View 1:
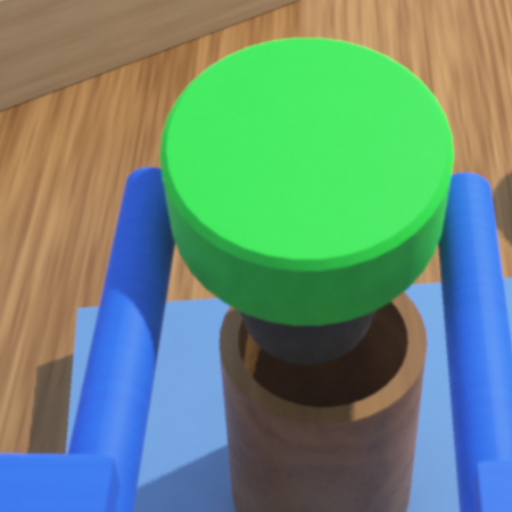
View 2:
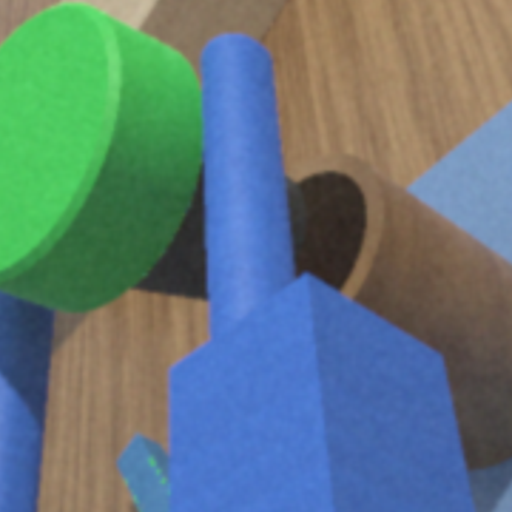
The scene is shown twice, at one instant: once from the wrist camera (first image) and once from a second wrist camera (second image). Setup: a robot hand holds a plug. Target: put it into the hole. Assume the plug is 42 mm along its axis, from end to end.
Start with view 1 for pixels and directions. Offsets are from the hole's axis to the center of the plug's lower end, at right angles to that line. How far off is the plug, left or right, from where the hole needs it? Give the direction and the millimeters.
2.5 mm left

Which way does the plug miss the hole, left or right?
left

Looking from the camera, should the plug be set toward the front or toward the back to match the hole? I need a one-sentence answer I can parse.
It should be set toward the front.

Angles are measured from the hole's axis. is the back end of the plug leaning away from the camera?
no

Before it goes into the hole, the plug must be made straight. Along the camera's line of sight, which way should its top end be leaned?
Away from the camera

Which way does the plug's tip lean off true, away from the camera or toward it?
Away
